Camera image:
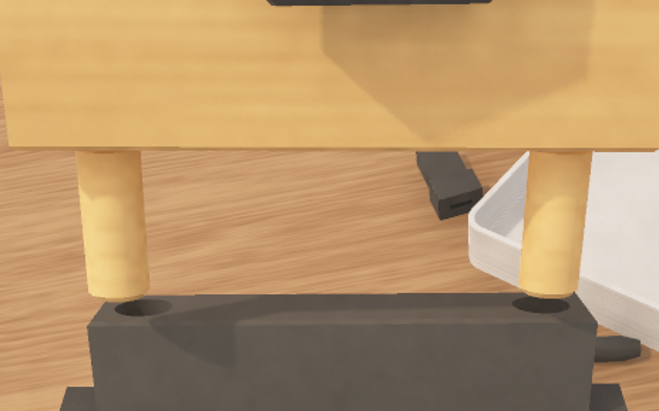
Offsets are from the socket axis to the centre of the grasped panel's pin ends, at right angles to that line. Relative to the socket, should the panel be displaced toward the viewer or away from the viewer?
Away from the viewer

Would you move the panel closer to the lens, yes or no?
No
